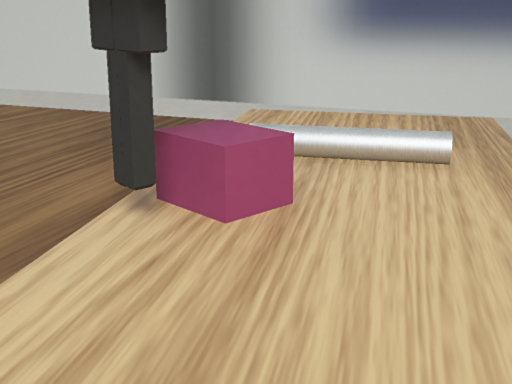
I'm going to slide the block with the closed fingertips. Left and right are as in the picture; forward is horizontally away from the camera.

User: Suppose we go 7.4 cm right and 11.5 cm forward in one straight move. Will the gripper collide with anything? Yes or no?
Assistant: Yes
